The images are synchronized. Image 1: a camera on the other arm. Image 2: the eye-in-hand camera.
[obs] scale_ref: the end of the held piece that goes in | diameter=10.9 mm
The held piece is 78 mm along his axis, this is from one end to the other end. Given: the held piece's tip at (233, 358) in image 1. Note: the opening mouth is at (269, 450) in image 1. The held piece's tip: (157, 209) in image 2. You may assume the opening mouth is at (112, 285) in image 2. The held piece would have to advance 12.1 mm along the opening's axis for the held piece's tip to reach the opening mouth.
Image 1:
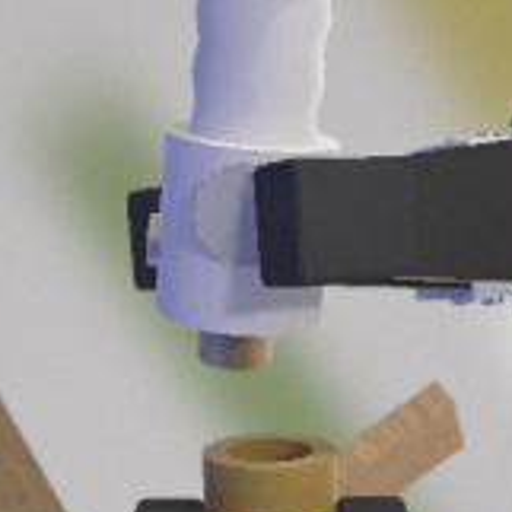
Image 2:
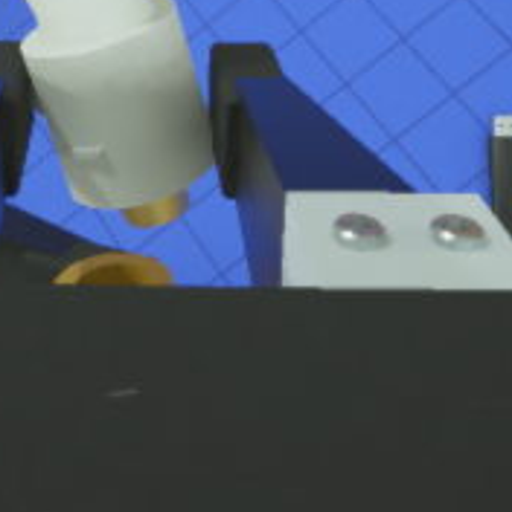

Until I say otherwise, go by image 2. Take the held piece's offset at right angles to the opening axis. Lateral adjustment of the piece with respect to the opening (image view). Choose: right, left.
Left

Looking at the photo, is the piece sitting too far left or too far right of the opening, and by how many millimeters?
Too far right, 8.2 mm

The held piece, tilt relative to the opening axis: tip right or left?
right

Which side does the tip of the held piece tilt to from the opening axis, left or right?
right
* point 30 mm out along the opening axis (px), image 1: (267, 235)
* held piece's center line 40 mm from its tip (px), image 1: (258, 68)
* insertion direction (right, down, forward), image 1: [0.01, 0.97, 0.26]
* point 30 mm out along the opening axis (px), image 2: (92, 109)
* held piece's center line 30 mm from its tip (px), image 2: (100, 32)
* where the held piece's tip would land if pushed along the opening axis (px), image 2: (164, 278)
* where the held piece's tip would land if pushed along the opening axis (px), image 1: (235, 438)

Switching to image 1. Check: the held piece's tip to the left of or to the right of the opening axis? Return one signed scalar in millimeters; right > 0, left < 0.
-5.0

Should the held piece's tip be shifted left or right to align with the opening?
right

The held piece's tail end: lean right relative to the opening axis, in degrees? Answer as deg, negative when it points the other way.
6

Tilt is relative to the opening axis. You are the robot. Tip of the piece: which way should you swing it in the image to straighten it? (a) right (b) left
a
